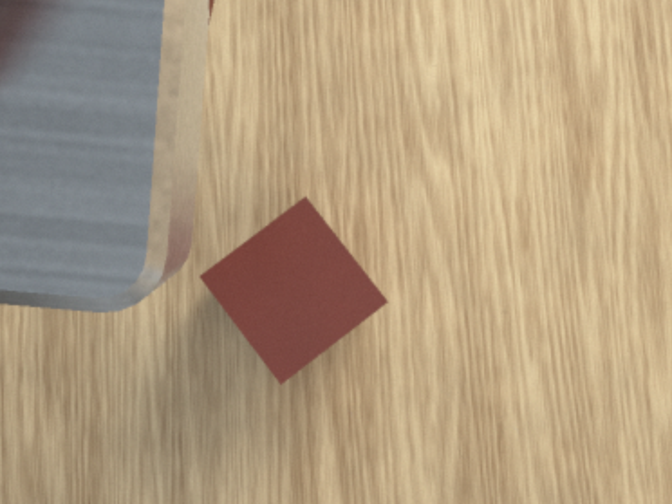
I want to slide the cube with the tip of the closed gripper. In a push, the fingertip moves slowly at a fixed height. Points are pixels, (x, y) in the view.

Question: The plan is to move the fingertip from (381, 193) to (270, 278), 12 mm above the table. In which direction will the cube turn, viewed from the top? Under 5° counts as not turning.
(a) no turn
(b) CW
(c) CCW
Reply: c
